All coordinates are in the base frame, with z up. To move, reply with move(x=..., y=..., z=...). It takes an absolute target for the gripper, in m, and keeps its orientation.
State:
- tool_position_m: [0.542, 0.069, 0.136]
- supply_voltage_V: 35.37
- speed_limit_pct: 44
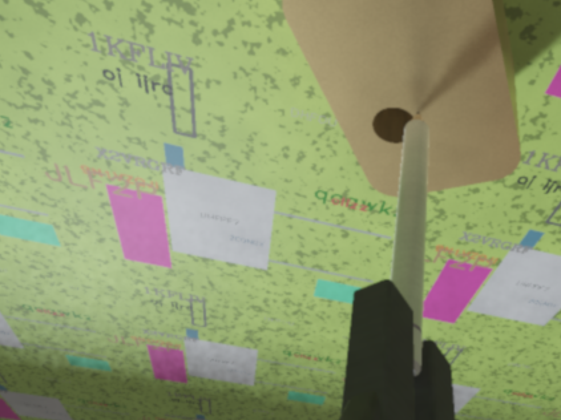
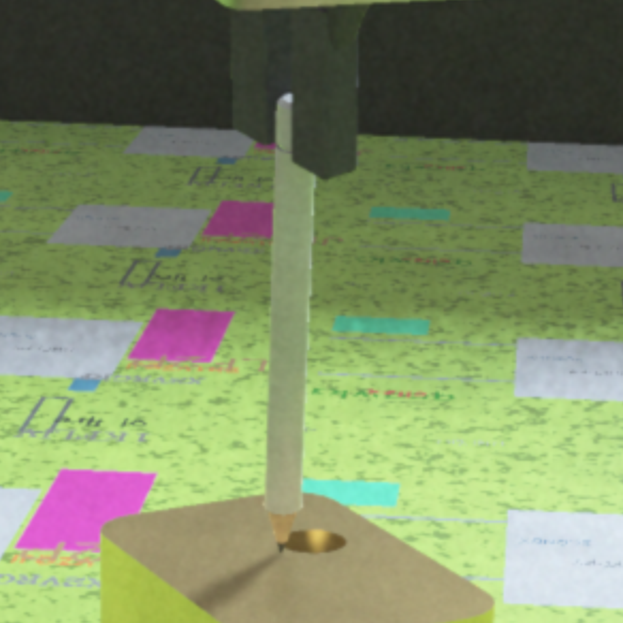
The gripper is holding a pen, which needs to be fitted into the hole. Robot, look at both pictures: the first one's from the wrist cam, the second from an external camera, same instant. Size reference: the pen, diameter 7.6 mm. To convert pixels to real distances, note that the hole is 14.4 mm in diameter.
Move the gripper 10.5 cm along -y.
move(x=0.542, y=-0.036, z=0.136)

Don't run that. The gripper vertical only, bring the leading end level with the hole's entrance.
move(x=0.542, y=0.069, z=0.136)
